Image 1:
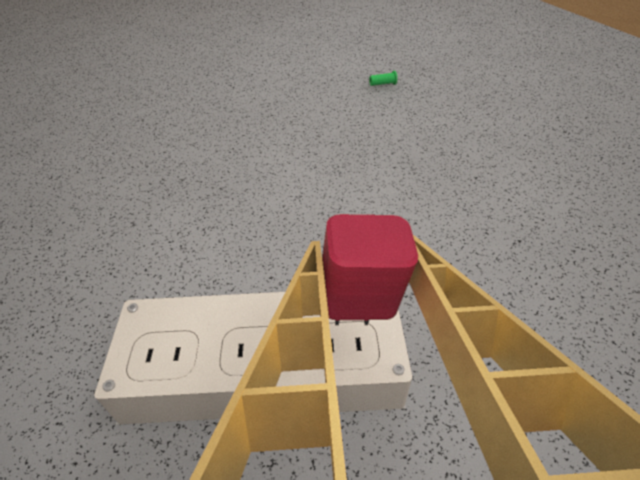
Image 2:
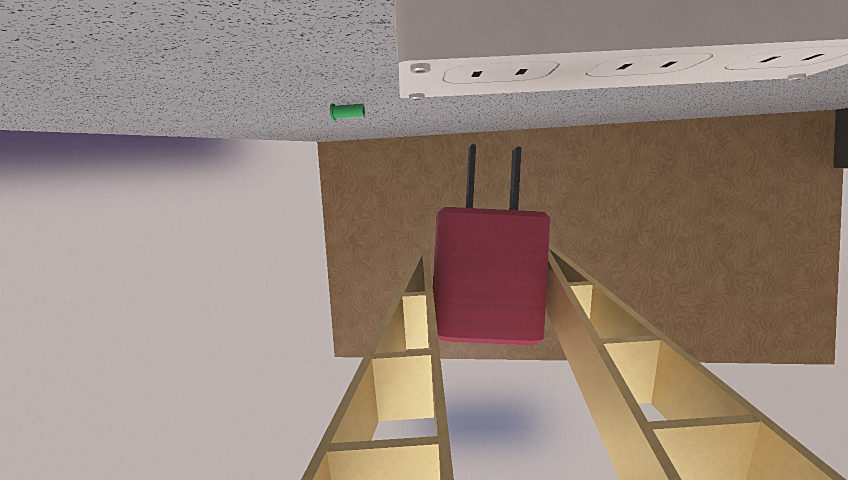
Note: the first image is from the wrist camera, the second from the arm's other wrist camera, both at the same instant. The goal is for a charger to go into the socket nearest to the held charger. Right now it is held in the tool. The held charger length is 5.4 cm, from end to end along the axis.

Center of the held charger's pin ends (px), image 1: (350, 319)
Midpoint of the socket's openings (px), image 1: (344, 344)
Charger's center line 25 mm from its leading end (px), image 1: (359, 285)
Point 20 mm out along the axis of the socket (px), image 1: (345, 320)
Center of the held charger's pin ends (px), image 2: (494, 146)
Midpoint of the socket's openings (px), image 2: (499, 73)
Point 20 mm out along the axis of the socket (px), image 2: (502, 144)
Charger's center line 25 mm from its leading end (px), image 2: (490, 234)
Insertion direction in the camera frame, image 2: [-0.06, -1.00, -0.07]
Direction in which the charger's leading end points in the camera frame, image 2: [0.05, -1.00, -0.02]
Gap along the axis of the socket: 20.4 mm
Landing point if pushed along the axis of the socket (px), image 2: (491, 73)
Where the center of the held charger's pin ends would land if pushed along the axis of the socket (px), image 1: (349, 344)
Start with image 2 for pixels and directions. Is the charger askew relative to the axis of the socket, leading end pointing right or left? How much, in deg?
6° right
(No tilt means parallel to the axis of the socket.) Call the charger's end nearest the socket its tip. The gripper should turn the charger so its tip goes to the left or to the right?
So the tip goes to the left.
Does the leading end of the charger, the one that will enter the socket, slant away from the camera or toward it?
away
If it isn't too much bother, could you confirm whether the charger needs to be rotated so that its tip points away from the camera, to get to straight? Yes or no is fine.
No
